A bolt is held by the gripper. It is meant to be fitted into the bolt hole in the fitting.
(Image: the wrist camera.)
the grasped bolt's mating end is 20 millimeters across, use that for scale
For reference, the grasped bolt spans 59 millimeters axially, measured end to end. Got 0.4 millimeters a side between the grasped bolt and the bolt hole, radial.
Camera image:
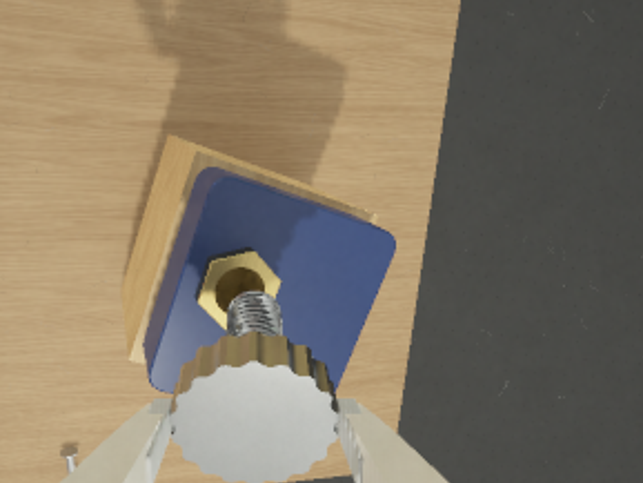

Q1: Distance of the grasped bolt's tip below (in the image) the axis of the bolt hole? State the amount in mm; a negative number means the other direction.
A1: 0

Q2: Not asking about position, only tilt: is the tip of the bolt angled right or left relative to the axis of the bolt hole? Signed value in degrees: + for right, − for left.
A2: +13.8

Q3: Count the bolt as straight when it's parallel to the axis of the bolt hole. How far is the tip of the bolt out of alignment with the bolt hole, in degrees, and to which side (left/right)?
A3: 13.8 degrees, right

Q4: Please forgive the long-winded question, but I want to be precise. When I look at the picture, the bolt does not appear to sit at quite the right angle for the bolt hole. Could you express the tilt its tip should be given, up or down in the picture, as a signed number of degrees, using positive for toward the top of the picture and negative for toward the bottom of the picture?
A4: -13.0°

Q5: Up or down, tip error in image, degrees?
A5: Up 13.0°

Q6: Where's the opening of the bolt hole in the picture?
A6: (240, 292)

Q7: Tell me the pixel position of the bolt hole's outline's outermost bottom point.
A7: (240, 316)

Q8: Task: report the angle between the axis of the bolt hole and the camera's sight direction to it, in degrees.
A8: 22.6°

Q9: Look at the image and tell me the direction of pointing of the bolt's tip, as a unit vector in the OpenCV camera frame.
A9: [0.00, -0.55, 0.83]

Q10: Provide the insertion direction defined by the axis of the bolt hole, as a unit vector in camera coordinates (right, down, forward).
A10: [-0.24, -0.34, 0.91]

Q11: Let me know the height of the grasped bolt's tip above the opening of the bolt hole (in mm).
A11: 23 mm

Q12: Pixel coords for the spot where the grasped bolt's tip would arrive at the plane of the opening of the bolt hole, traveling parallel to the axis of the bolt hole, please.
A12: (240, 292)
